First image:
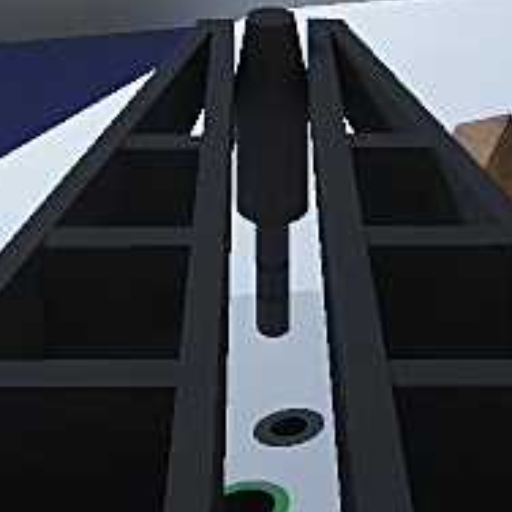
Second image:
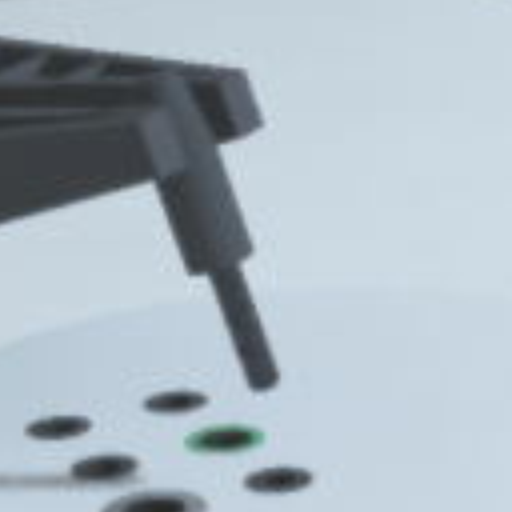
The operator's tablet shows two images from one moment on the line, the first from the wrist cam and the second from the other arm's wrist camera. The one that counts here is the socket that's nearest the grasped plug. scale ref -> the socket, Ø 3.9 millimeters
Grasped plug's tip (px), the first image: (273, 330)
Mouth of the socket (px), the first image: (288, 427)
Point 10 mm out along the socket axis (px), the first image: (272, 329)
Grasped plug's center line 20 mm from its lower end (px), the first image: (271, 150)
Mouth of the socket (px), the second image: (278, 480)
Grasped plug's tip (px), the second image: (266, 387)
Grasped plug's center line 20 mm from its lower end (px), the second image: (201, 207)
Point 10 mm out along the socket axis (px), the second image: (272, 390)
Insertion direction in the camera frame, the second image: [0.03, 0.93, 0.35]
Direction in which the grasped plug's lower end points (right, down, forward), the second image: [0.30, 0.90, 0.31]
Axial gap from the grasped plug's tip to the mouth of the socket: 10.2 mm
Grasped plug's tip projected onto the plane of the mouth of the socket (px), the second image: (273, 479)
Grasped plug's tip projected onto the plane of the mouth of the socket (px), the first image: (289, 430)
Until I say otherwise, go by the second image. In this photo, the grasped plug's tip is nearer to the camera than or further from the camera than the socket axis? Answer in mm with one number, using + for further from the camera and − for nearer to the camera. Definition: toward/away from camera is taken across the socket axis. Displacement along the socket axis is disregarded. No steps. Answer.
0.5
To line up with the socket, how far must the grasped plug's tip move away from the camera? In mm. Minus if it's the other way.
-0.5
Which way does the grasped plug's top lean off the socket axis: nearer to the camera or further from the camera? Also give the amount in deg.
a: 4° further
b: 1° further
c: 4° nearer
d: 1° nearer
a
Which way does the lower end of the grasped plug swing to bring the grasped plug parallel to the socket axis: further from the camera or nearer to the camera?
Further
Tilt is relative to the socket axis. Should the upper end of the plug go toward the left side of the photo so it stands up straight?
No
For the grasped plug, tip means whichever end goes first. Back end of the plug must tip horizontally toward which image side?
Right
